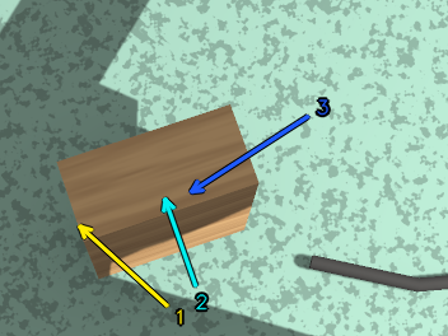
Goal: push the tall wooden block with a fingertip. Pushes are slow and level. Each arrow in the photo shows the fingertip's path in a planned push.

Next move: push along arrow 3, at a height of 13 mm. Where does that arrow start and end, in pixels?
From (307, 116) to (191, 191)

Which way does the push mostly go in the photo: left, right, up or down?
left

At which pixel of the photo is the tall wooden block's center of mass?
(159, 199)

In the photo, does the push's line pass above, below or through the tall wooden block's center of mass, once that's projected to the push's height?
Through it

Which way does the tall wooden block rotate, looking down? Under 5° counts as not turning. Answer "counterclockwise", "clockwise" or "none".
none
